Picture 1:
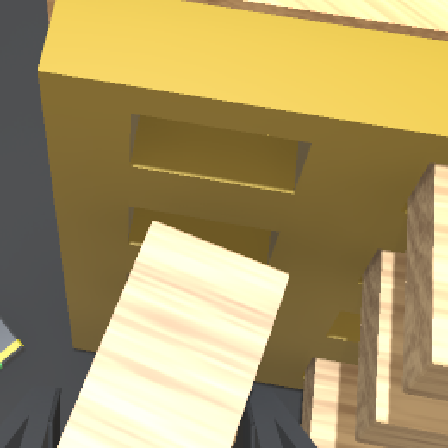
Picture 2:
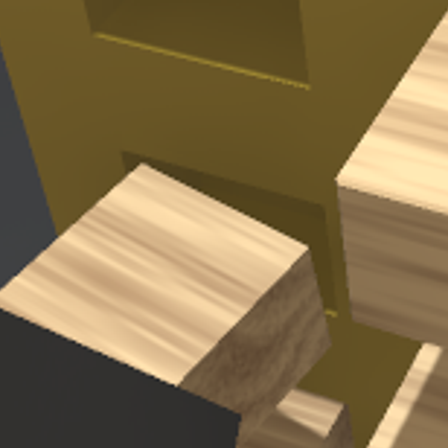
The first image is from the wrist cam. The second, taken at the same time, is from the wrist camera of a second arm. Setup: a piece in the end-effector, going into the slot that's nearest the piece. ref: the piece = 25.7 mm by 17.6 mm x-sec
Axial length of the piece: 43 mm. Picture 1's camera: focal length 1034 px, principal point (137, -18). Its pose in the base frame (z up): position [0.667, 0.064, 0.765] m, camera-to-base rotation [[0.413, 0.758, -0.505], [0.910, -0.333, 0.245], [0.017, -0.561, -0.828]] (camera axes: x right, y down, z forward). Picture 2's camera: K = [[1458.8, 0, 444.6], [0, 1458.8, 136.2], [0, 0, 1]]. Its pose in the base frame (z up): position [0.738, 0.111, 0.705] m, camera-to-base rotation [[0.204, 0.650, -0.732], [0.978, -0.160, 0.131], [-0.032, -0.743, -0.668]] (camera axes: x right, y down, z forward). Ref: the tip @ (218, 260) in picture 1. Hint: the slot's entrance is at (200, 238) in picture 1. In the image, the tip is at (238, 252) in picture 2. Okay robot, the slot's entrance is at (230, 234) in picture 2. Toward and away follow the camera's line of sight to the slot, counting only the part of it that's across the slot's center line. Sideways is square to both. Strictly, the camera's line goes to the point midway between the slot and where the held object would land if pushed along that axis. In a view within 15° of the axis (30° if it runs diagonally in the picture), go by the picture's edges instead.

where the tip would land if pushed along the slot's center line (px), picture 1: (221, 236)
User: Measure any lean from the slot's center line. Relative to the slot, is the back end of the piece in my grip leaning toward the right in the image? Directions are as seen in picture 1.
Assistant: No
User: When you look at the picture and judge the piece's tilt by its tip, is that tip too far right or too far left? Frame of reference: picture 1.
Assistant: The tip is too far right.
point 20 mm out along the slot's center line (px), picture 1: (184, 345)
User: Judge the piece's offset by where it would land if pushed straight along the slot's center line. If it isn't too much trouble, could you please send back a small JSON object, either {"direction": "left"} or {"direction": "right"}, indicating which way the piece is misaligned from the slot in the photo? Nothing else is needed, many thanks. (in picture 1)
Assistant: {"direction": "right"}
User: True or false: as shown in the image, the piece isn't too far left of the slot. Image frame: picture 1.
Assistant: True
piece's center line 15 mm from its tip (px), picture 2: (151, 339)
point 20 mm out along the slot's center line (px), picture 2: (145, 352)
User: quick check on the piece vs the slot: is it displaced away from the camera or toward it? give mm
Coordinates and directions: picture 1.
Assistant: toward the camera, 2.5 mm
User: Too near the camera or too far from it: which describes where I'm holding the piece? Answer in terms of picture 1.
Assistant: Too near the camera.
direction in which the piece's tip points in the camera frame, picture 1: [0.39, -0.80, 0.46]
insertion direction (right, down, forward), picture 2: [0.38, -0.63, 0.68]
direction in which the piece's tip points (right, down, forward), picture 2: [0.58, -0.61, 0.55]
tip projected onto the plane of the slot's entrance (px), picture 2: (256, 227)
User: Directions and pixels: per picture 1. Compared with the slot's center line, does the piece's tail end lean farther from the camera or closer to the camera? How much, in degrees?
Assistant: farther, 3.8°
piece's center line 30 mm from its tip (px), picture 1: (156, 423)
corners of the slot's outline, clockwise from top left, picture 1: (128, 206), (279, 232), (266, 267), (127, 243)
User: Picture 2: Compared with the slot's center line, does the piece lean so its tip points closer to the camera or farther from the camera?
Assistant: closer
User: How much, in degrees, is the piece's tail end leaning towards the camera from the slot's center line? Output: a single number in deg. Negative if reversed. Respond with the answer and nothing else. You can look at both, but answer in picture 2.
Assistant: -10.1
